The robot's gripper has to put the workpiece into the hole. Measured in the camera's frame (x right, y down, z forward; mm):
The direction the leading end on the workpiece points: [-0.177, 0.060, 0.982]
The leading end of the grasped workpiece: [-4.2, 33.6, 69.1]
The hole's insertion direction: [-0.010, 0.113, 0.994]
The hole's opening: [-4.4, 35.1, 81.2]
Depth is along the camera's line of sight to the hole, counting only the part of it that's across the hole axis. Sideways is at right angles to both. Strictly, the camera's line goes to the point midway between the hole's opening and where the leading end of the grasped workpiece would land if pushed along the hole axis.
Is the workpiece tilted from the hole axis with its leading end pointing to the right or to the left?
left

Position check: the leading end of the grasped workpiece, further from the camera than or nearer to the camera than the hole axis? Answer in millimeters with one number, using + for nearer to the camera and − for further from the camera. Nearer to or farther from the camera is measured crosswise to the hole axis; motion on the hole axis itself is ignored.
0

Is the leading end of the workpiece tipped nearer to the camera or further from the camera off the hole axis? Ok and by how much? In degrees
1.7 degrees nearer
